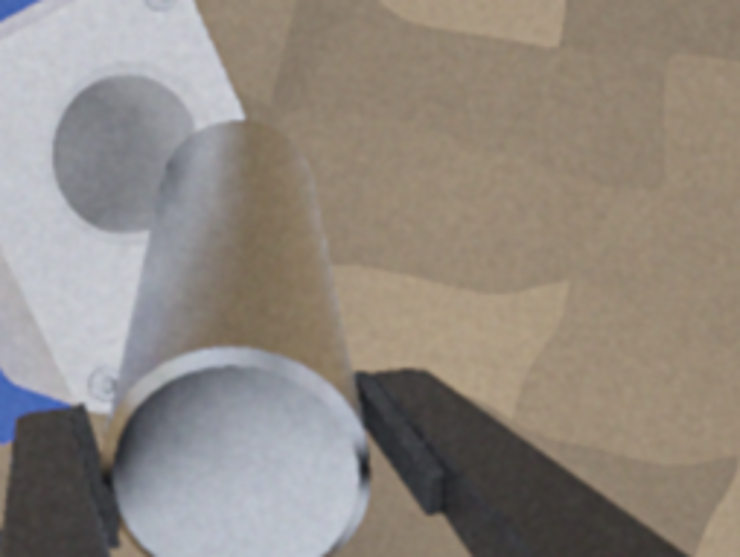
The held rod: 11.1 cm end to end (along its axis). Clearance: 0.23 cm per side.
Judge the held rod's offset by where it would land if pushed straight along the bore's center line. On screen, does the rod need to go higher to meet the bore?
Yes

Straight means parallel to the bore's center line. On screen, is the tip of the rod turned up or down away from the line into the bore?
up

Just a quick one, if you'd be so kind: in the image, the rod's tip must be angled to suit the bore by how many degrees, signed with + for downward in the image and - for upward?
+12°

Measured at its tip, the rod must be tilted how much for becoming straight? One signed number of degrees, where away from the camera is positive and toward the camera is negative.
-29°

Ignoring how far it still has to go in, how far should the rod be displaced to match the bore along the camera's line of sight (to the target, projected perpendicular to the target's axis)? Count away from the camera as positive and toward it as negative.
-4 mm
